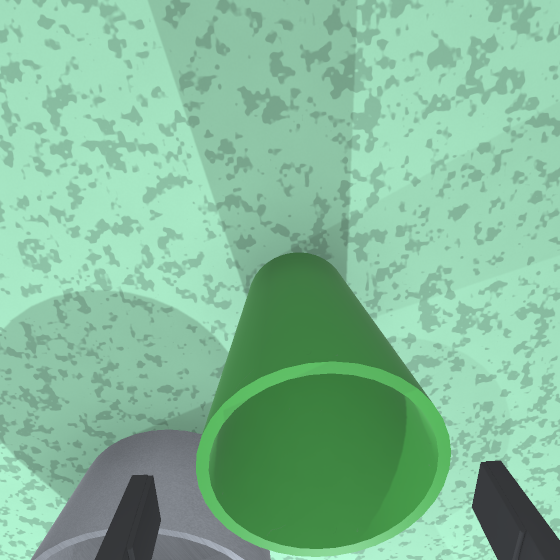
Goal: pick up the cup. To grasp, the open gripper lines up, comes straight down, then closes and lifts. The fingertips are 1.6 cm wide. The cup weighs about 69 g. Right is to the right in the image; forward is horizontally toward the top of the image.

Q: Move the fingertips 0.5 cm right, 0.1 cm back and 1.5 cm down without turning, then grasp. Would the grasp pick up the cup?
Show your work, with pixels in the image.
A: Open fingertips: (188, 454) and (470, 443)
Their height above the table: 10.6 cm
Way in: clear.
The fingers overlap it by 0.6 cm from their tips.
Width at the pads: 6.9 cm
Once gripped, the pads press on it head-on.
Weight: about 69 g
Center of mass: (306, 356), 0.2 cm horizontally from the middle of where it's gripped
The pads can hold that.
Answer: Yes.

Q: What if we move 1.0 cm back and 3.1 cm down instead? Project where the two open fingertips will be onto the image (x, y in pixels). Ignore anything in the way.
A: (182, 441) and (429, 431)

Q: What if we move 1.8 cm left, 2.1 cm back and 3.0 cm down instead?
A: (130, 470) and (374, 460)

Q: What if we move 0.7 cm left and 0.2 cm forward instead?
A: (127, 491) and (448, 478)

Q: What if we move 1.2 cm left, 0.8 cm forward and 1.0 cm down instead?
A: (117, 447) and (420, 435)

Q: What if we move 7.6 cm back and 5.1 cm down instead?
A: (203, 527) and (393, 519)

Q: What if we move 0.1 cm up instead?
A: (155, 499) and (474, 486)
